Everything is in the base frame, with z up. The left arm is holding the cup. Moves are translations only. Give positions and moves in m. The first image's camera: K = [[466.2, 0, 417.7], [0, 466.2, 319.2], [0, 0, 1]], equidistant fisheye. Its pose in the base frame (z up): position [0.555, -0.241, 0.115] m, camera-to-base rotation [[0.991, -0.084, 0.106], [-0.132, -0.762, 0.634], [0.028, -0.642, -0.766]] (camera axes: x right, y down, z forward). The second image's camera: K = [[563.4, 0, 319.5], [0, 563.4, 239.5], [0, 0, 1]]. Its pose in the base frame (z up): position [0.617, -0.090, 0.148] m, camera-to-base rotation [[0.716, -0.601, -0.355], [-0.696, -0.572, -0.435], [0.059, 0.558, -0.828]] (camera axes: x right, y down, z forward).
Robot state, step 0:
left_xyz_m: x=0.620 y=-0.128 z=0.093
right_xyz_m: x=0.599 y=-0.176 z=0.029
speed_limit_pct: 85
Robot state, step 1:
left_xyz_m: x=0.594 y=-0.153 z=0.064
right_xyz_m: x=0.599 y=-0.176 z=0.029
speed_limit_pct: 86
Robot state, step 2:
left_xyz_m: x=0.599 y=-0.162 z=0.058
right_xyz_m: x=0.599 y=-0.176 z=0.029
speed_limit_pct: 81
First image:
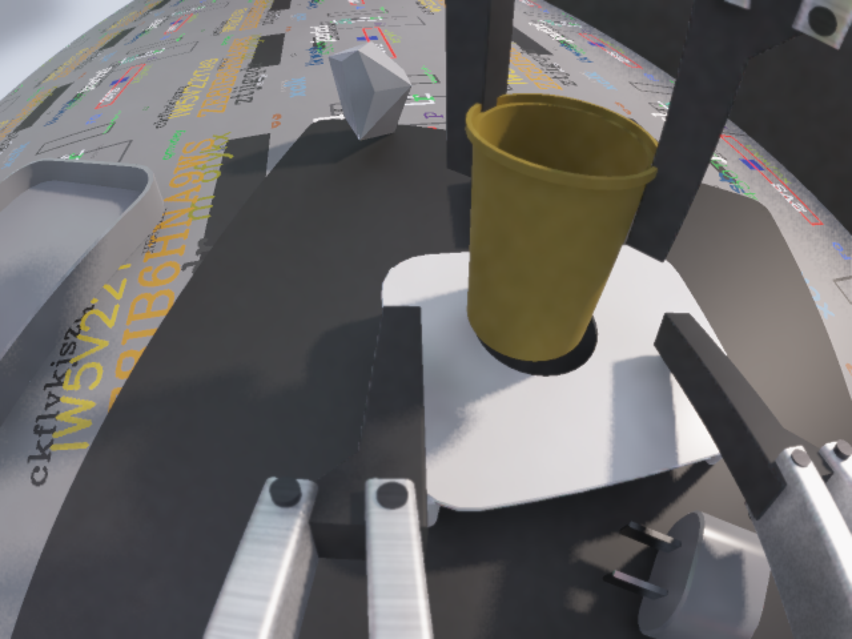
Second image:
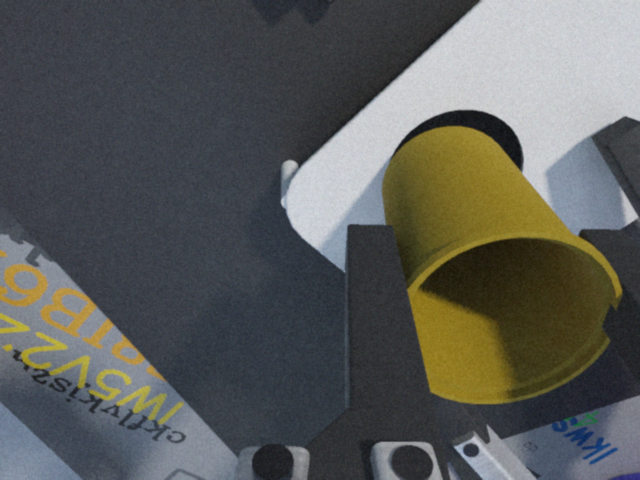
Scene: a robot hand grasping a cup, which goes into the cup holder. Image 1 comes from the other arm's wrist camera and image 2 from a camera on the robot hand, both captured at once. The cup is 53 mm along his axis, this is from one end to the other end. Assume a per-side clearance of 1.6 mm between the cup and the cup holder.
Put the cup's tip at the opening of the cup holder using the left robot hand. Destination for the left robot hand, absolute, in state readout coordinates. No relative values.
x=0.602 y=-0.163 z=0.055
